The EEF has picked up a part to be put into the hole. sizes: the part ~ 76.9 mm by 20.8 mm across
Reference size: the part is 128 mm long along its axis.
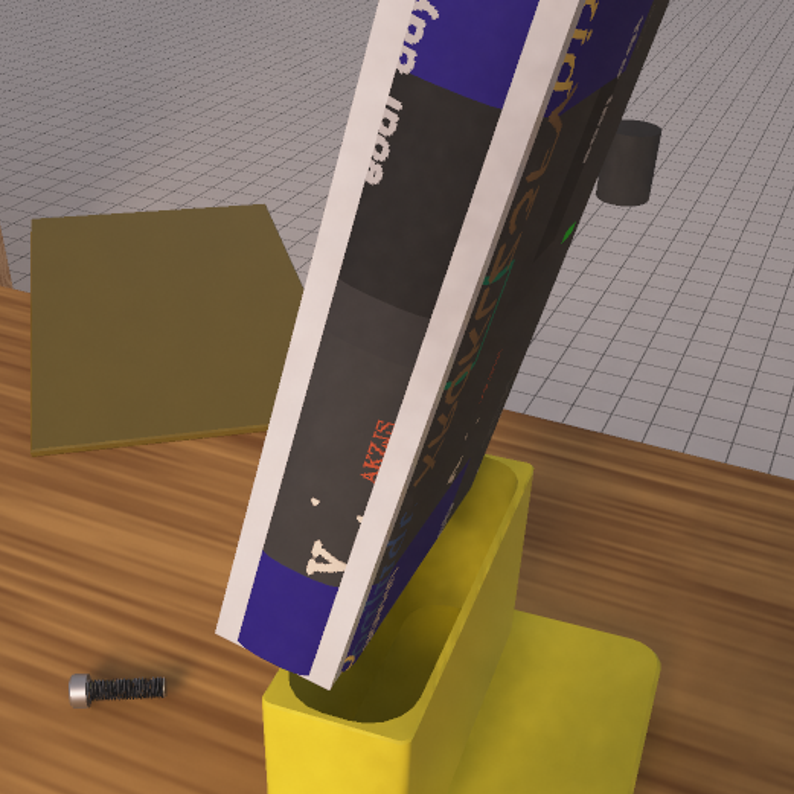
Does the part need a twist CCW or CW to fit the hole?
It needs a 2° twist CCW.

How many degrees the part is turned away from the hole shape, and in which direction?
2° clockwise

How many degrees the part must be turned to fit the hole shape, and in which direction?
2° counterclockwise

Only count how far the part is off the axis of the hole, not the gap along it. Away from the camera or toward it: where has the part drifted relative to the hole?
Toward it

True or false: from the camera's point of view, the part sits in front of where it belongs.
True

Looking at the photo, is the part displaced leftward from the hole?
Yes

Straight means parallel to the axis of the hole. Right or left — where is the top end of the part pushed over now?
It is pushed over to the right.

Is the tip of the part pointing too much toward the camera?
Yes

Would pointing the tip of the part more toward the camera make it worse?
Yes
